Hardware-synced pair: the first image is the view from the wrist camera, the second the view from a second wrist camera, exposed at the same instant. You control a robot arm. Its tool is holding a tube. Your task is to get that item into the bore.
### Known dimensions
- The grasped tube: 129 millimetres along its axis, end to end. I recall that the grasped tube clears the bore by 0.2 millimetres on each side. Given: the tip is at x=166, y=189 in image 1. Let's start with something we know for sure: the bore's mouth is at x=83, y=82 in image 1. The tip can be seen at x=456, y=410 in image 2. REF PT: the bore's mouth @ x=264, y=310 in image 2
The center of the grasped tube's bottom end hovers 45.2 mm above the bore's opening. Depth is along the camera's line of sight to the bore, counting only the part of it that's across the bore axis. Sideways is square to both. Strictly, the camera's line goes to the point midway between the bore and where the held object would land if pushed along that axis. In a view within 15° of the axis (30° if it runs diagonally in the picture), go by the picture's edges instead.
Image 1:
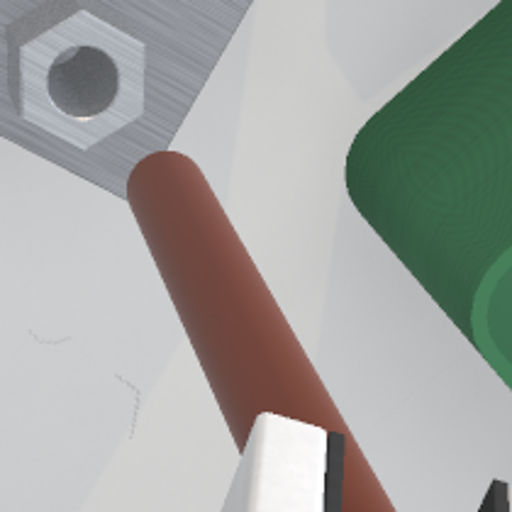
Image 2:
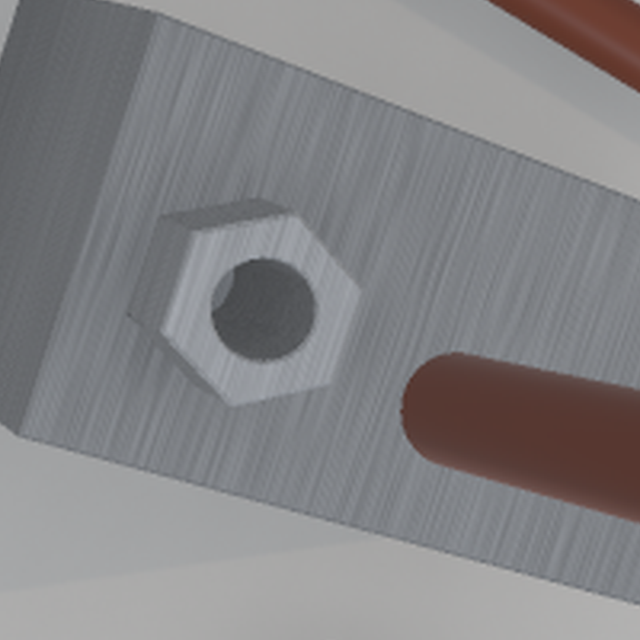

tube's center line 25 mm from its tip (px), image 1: x=200, y=257
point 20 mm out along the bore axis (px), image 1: x=113, y=129
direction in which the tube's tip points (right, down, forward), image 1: [-0.22, -0.47, 0.86]
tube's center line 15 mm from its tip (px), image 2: x=537, y=430
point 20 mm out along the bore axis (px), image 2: x=337, y=345
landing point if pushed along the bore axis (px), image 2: x=275, y=320
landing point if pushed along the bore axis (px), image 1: x=92, y=77
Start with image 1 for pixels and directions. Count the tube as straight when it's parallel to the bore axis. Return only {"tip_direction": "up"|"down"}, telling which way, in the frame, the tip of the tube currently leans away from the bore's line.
{"tip_direction": "down"}
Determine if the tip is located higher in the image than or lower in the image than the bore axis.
higher
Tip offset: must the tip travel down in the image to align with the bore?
yes
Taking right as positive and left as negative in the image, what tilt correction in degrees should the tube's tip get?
-4.1°
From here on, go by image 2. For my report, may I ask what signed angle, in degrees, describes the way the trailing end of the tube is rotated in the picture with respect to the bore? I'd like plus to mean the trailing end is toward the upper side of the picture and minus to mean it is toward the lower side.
+5.2°
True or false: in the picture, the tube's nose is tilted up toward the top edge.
False
